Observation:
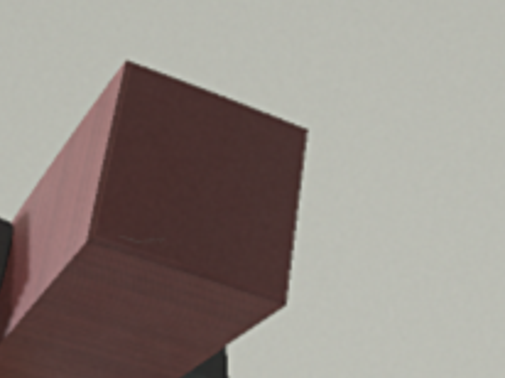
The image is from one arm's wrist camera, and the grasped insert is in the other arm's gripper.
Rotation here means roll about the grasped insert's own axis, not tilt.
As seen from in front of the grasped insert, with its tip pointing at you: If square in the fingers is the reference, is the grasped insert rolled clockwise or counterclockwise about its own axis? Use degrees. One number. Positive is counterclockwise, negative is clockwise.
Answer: 7

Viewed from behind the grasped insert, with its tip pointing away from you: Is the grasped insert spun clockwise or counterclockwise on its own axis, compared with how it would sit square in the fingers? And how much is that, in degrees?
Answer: clockwise, 7°

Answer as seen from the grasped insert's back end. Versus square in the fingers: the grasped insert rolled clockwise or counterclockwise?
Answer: clockwise

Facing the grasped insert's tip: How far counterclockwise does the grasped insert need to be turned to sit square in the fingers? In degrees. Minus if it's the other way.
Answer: -7
